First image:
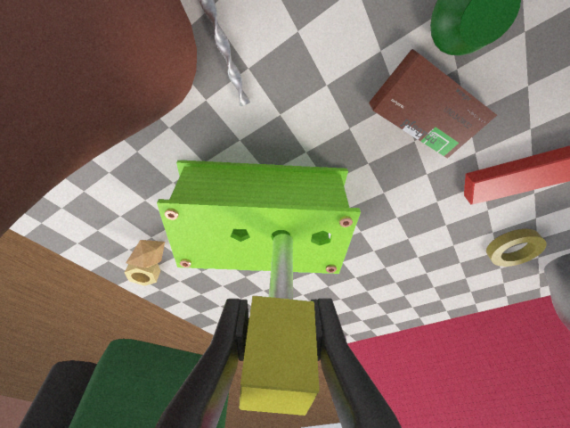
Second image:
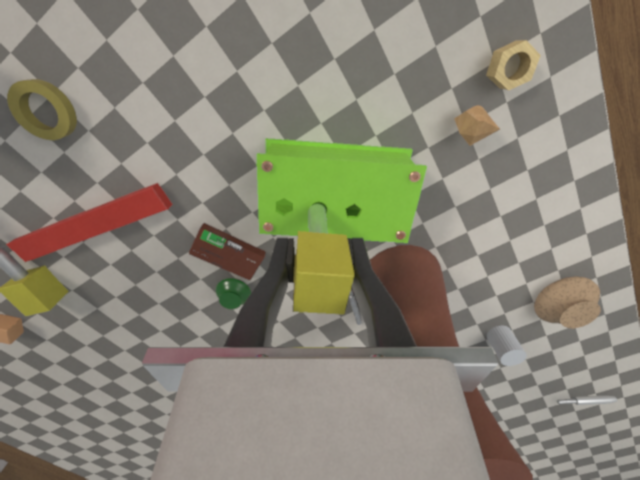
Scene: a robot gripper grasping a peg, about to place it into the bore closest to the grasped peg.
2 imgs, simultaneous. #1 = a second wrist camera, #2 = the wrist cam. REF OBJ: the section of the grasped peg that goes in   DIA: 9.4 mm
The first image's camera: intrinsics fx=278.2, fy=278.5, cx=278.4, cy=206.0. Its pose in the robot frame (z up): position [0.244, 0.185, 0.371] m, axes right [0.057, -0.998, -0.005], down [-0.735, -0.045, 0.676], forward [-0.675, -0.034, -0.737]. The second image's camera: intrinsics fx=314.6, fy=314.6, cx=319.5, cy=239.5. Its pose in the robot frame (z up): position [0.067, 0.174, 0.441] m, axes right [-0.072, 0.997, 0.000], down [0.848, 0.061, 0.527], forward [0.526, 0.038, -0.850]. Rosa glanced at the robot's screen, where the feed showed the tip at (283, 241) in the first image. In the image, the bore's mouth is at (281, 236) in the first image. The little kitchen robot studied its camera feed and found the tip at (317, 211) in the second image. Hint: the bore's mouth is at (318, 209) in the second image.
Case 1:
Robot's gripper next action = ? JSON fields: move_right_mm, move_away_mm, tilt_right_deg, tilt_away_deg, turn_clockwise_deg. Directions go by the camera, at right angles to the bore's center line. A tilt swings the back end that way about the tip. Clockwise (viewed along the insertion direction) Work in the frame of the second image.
{"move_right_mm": 1.0, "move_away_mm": 0.0, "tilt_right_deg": -2, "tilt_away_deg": -3, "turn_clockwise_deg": 0}
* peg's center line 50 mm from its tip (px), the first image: (278, 352)
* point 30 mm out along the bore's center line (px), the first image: (281, 294)
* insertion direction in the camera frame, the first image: [0.01, -0.68, 0.74]
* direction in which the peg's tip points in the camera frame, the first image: [0.04, -0.63, 0.77]
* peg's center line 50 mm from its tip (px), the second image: (320, 271)
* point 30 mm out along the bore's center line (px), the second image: (318, 237)
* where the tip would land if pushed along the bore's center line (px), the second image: (317, 209)
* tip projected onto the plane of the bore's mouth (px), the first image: (283, 236)
